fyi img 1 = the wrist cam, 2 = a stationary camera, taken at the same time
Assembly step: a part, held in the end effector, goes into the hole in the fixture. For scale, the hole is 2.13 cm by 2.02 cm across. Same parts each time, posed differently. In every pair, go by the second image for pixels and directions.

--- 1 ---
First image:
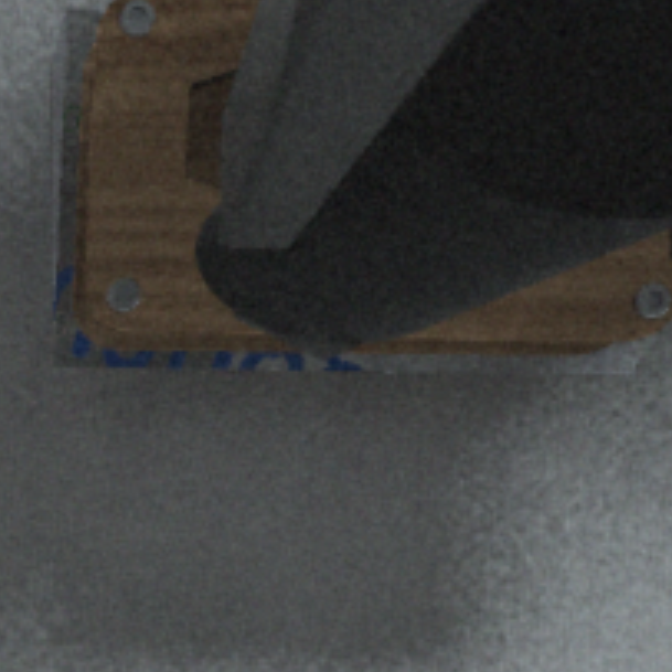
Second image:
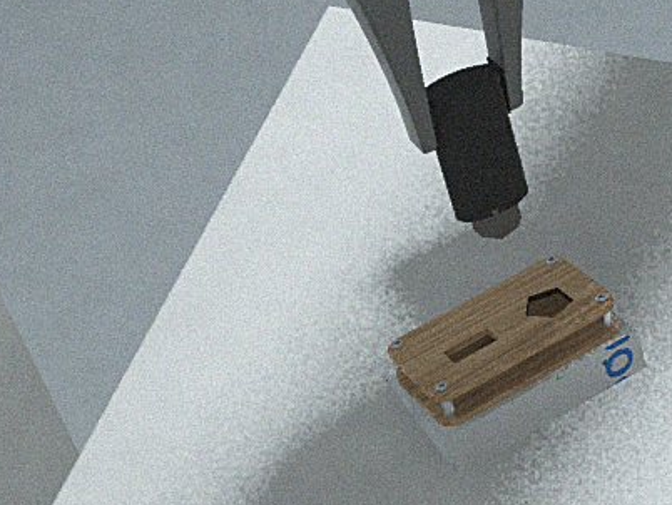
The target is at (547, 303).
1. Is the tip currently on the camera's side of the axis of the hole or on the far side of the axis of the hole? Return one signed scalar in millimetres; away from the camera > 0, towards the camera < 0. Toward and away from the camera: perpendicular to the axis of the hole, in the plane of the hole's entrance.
25
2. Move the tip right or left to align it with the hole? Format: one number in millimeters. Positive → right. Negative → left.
12
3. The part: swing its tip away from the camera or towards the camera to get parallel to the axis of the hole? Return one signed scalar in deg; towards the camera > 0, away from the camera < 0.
0
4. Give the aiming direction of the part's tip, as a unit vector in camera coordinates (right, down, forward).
[0.25, 0.77, 0.58]

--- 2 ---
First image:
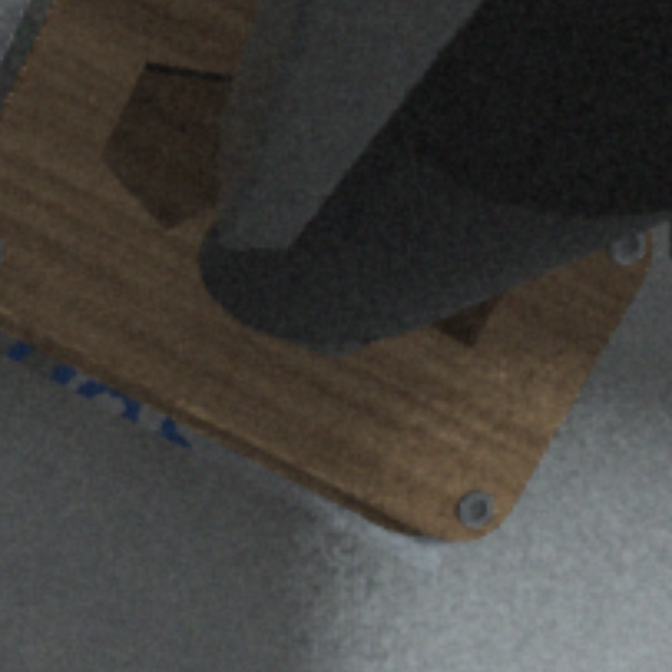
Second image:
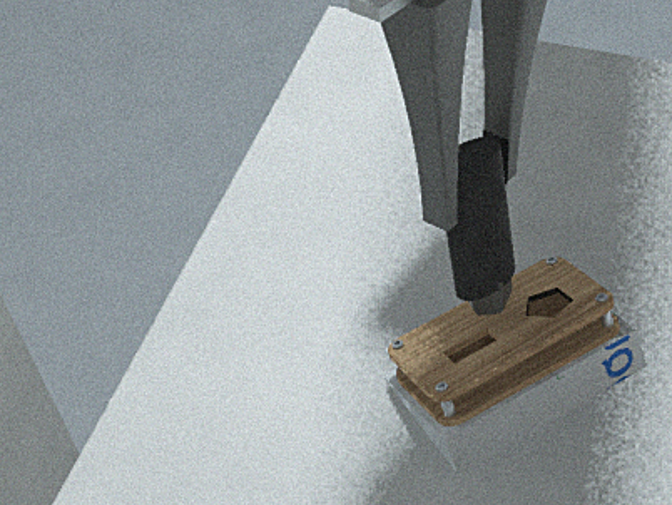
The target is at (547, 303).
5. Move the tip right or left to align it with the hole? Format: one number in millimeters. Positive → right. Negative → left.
24
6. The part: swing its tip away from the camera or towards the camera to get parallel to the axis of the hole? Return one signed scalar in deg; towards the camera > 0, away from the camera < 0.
-1
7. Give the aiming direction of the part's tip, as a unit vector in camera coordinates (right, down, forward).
[0.13, 0.81, 0.57]

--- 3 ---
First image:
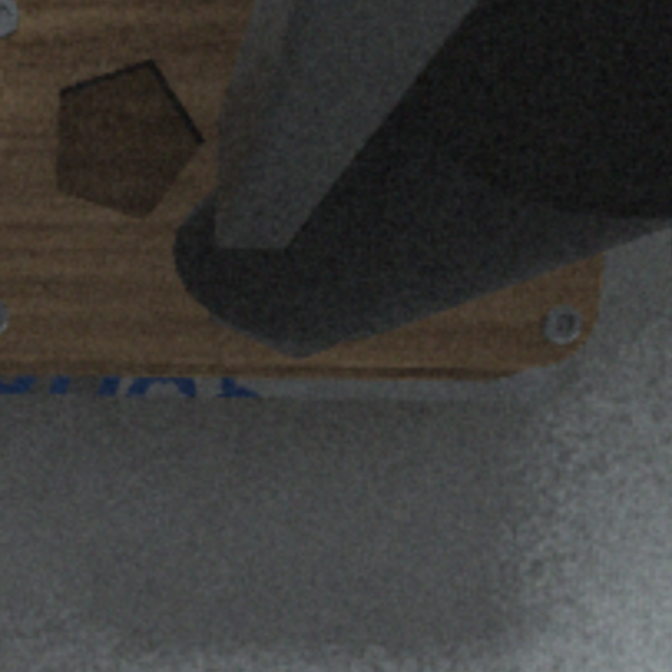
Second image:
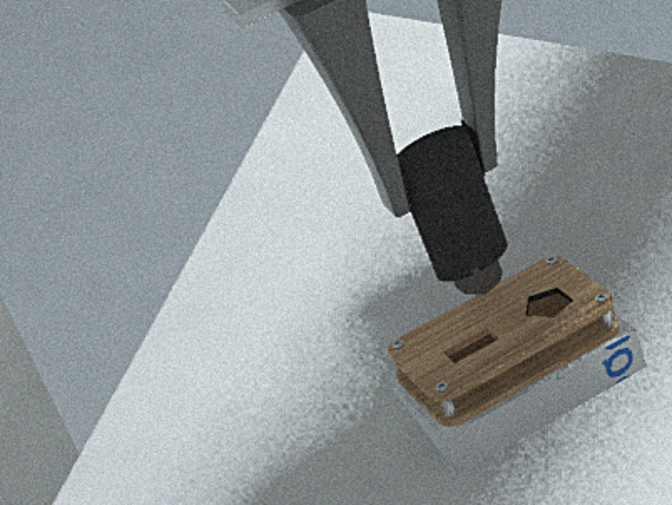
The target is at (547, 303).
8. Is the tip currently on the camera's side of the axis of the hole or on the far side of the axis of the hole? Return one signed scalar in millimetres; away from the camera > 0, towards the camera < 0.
12
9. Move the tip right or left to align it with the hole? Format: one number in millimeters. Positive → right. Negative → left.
25
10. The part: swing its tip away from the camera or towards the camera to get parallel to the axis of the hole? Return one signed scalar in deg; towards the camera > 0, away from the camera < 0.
2
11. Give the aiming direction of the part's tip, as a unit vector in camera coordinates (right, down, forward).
[0.30, 0.74, 0.60]

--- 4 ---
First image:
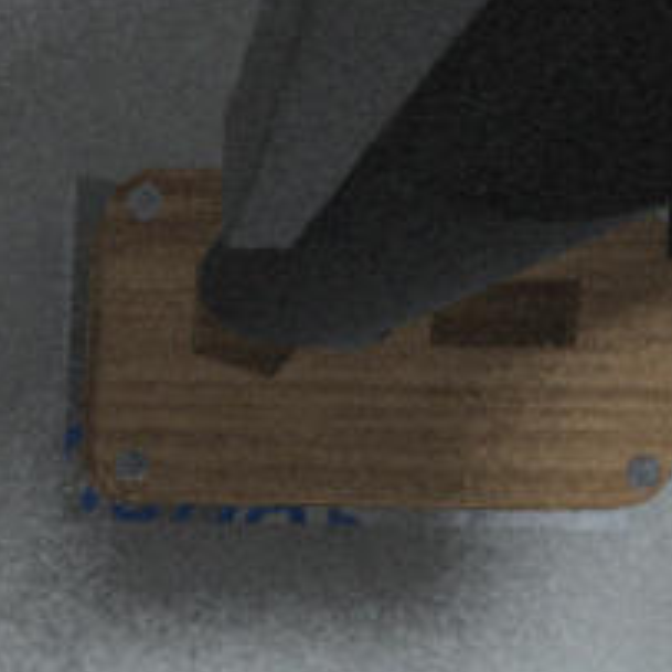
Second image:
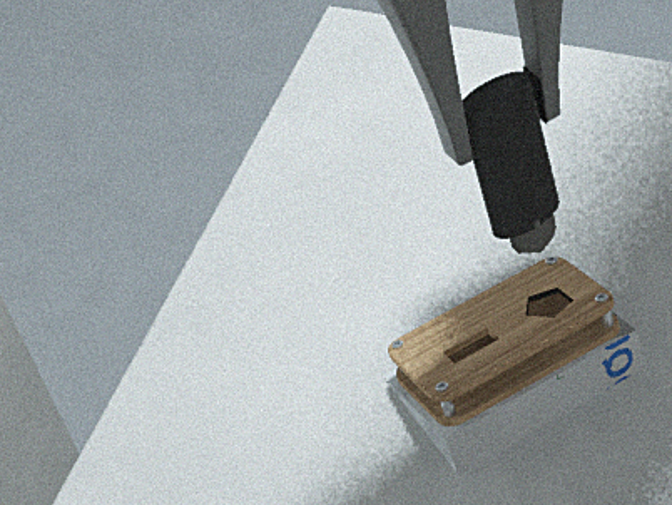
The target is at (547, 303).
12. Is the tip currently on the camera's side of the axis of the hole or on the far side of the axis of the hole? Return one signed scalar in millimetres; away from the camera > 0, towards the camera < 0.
3
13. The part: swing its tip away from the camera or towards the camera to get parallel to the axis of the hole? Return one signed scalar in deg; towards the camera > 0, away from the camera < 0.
0
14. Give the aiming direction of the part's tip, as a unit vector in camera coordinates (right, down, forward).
[0.24, 0.78, 0.58]
